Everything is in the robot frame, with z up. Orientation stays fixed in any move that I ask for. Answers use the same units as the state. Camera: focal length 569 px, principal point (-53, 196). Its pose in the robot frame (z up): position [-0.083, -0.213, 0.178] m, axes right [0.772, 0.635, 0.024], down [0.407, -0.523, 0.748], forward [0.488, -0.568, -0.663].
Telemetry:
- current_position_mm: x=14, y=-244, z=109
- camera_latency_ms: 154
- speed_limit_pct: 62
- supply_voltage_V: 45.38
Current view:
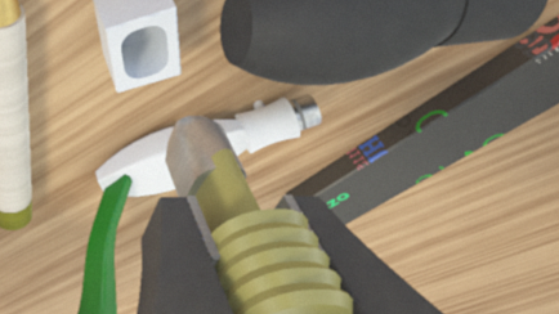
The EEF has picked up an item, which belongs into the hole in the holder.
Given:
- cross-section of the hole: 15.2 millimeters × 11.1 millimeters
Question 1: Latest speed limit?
62%
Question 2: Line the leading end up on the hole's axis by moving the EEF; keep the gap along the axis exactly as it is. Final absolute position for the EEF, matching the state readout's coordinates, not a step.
x=9, y=-244, z=109
